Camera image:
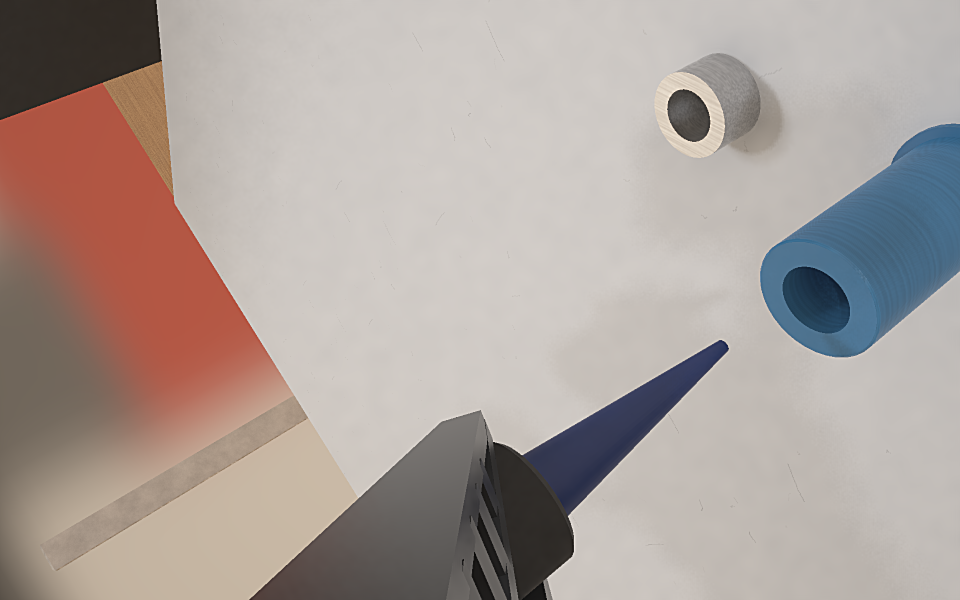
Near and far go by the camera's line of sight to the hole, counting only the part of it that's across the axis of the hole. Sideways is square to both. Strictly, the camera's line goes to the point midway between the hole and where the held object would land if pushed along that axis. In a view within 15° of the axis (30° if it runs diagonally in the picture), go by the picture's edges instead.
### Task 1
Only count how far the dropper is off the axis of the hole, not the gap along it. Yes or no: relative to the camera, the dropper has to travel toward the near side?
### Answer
Yes
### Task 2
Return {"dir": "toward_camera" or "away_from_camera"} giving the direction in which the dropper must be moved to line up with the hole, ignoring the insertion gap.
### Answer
{"dir": "toward_camera"}
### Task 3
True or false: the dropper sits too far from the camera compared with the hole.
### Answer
True
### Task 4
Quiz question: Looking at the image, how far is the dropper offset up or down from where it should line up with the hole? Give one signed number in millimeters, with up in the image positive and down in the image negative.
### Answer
+3.2 mm
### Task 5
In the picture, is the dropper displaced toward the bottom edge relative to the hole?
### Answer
No
